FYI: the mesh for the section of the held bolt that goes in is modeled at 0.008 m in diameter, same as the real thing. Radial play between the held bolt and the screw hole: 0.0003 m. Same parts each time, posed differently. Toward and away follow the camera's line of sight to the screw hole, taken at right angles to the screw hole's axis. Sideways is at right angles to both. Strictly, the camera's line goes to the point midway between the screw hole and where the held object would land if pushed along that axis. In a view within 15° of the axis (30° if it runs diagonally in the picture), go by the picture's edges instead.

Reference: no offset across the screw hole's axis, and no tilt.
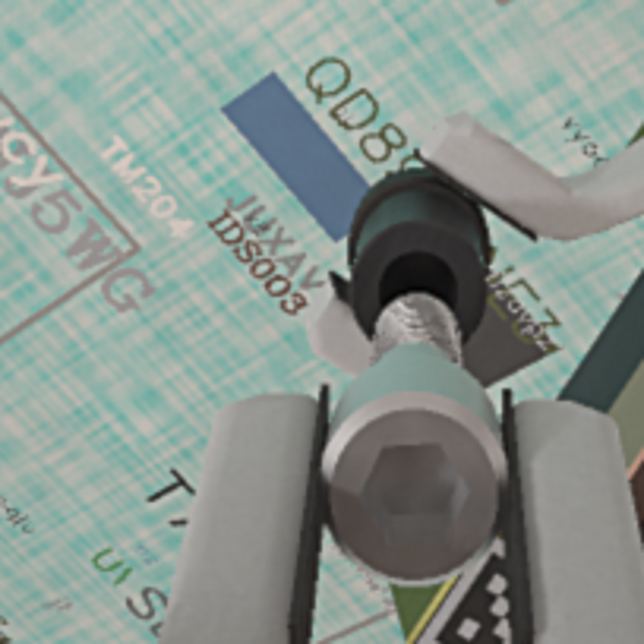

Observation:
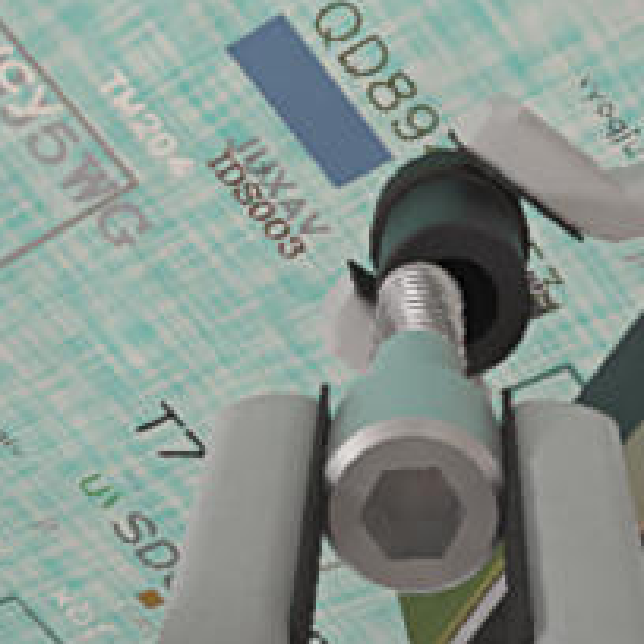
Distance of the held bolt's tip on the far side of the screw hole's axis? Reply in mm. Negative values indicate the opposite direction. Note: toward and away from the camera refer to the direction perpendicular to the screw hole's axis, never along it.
-0.3
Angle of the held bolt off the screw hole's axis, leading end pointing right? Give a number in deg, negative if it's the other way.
0.5
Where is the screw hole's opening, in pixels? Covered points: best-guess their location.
(453, 301)
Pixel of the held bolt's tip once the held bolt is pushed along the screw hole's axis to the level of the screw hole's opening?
(420, 299)
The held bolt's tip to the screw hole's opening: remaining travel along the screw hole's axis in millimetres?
0.5 mm

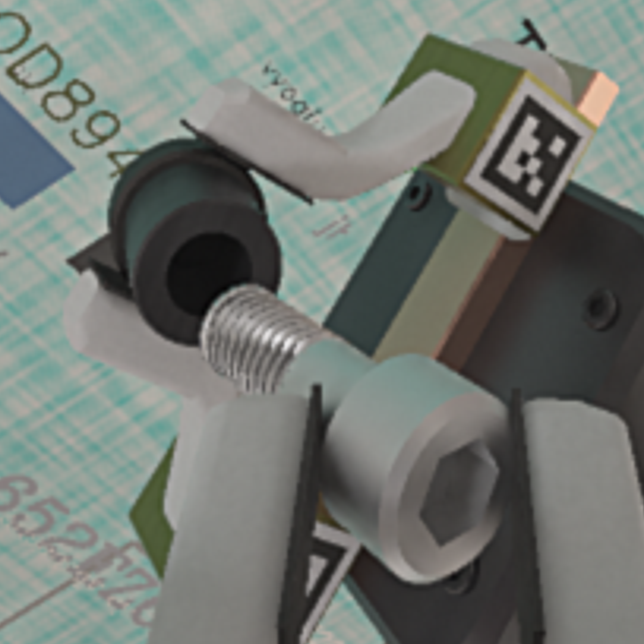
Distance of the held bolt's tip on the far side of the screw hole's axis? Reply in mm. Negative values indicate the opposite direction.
1.2
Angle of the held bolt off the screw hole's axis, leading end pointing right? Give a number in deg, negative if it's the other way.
-17.7
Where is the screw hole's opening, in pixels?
(209, 274)
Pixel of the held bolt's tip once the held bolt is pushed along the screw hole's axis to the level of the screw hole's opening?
(219, 282)
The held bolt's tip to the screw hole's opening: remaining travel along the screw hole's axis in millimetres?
12.1 mm

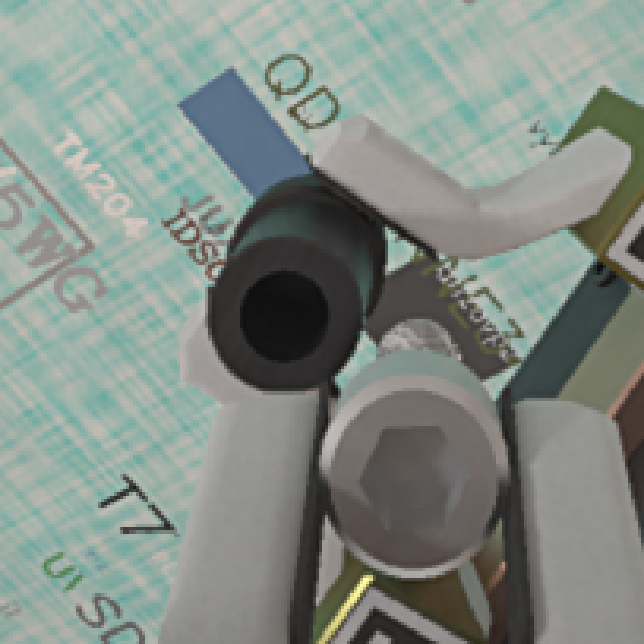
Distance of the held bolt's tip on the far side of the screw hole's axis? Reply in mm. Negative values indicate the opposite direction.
1.1
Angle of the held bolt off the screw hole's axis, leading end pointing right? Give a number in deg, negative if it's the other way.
1.5
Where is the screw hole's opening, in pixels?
(284, 316)
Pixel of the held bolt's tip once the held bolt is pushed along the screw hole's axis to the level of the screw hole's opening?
(418, 357)
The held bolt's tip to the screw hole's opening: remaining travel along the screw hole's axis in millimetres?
1.2 mm

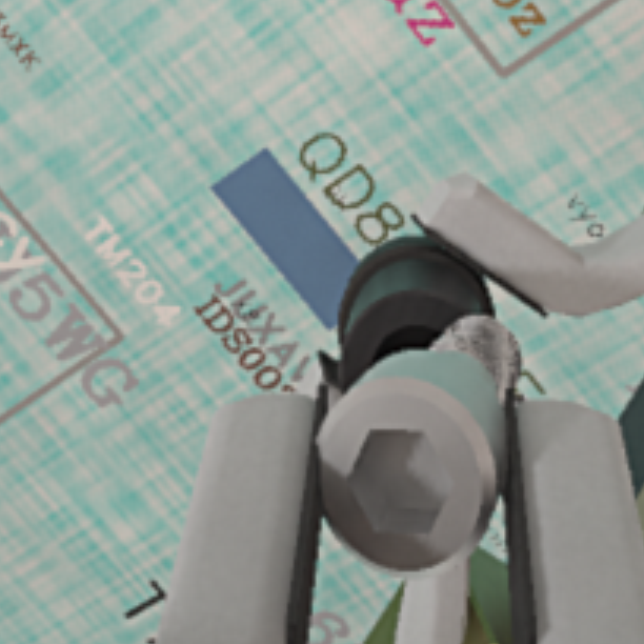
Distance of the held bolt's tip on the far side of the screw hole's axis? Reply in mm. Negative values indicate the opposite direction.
-1.6
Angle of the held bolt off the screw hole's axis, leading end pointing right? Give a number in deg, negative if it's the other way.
13.5
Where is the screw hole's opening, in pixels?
(415, 371)
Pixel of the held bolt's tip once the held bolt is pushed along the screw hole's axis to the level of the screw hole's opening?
(479, 348)
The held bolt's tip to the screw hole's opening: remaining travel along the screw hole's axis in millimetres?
3.2 mm

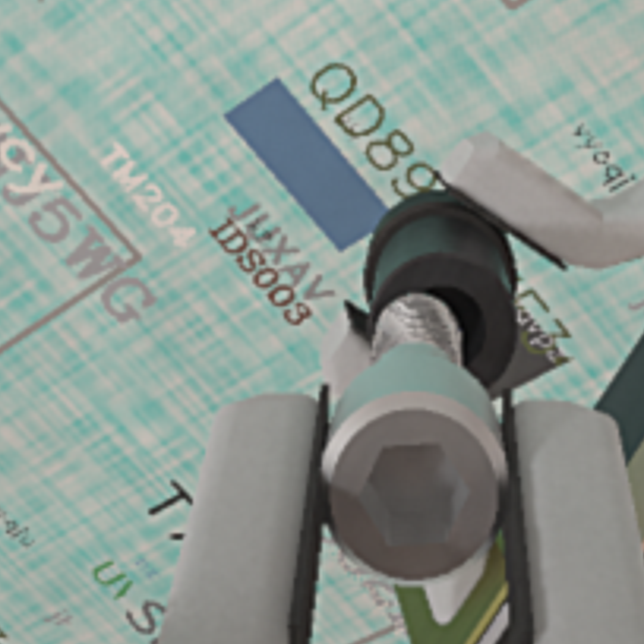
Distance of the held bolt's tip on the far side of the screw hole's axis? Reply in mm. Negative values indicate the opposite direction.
-1.4
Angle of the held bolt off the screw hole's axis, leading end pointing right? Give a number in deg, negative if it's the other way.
0.0
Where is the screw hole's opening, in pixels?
(443, 329)
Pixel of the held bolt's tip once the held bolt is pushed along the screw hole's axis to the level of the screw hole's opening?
(417, 315)
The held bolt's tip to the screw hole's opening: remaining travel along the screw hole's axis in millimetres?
5.9 mm
